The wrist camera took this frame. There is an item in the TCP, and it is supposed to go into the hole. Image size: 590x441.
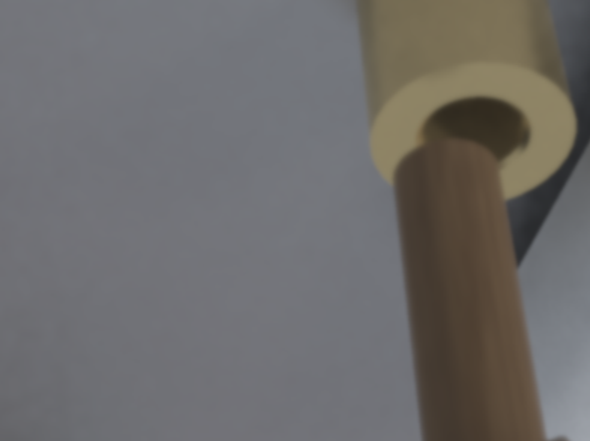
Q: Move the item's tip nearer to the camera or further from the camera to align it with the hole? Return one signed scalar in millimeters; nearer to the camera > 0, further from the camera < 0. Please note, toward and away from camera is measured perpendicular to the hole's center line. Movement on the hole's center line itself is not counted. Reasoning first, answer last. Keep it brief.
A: Tip at [444, 167], hole at [473, 137]
Gap along the axis ≈ 8.7 mm
Pushed straight in, it lands at [435, 103]
Its miss has a component of 39.1 px nearer to the camera
Scale that way ≈ 6.89 px/mm
Offset = 39.1 / 6.89 = 5.7 mm
Answer: -5.7
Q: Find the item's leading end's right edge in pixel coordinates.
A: [486, 161]
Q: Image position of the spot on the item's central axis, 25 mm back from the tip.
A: [475, 383]
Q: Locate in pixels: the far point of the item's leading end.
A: [449, 195]
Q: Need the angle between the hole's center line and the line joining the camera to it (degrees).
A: 47°
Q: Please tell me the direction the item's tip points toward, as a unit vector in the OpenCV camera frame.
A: [-0.10, -0.67, 0.74]
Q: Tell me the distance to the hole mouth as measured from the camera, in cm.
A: 17.2 cm
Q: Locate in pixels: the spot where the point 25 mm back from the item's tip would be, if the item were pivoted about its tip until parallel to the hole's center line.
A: [475, 383]
